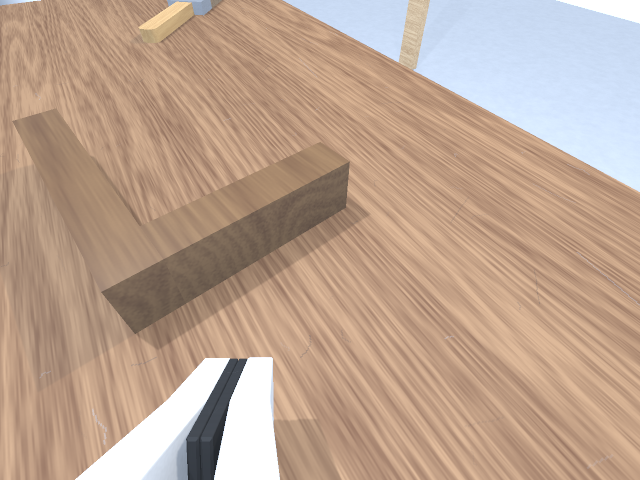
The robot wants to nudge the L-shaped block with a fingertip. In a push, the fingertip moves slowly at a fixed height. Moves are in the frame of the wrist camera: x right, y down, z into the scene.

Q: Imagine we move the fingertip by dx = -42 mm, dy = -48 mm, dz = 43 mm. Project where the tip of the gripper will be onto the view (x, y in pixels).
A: (161, 228)

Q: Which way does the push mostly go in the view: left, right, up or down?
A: up

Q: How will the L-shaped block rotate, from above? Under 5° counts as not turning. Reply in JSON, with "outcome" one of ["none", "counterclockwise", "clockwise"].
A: {"outcome": "none"}

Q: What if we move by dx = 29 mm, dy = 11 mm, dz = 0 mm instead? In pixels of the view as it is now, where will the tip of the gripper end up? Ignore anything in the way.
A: (339, 428)

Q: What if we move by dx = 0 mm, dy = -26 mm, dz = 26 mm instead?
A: (256, 288)

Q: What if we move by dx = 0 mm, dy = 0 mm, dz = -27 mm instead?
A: (211, 443)

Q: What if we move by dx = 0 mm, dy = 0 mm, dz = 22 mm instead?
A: (253, 363)

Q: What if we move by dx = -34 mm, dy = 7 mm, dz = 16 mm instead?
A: (150, 390)
